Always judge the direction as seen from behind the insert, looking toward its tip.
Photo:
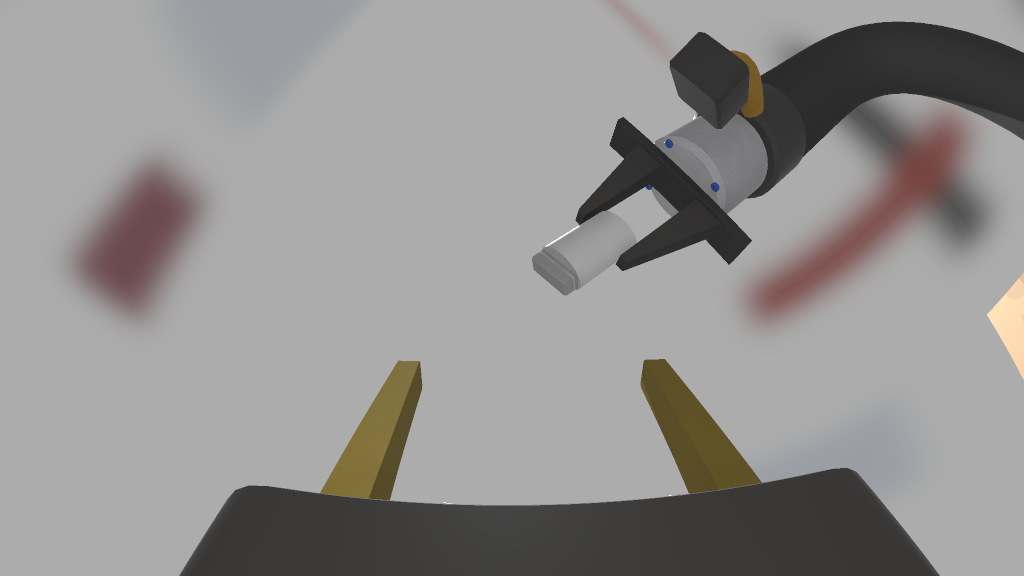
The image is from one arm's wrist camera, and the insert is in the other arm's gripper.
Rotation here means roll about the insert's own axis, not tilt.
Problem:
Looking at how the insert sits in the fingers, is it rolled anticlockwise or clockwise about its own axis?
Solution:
Clockwise
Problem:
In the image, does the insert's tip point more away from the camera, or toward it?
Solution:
Toward
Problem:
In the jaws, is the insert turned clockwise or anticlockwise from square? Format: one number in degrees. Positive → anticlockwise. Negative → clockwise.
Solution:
-20
